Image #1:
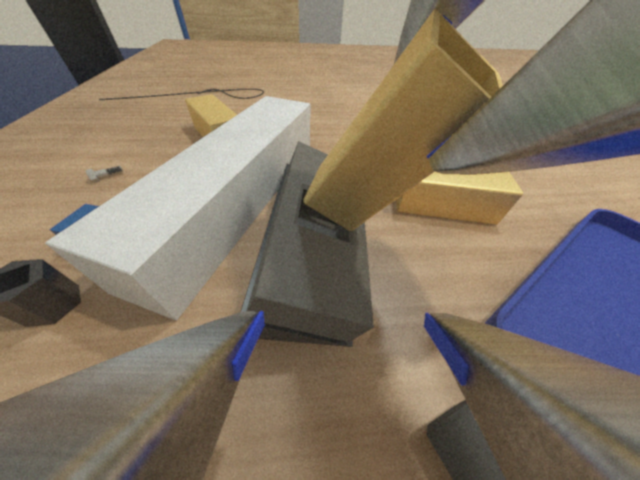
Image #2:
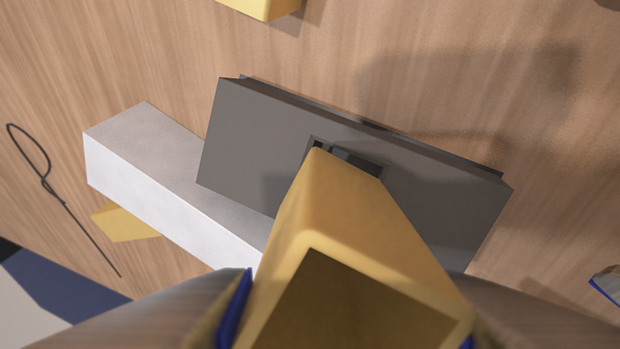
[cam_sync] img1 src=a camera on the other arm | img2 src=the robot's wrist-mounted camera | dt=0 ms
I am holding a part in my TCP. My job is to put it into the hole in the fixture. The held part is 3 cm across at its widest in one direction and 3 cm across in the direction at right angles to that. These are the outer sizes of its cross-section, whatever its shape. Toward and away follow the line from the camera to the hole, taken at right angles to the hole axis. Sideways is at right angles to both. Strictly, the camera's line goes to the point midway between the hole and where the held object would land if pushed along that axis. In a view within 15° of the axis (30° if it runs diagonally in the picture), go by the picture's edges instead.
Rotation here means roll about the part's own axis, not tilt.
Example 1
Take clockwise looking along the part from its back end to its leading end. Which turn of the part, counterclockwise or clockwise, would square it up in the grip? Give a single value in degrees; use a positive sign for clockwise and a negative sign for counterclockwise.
-28.6
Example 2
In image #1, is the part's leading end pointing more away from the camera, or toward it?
Away
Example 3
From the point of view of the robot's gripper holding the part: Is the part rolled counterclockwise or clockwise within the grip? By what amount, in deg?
Clockwise, 28.6°
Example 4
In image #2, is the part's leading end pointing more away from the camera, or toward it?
Away
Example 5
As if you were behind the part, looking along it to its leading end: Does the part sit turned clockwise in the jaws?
Yes
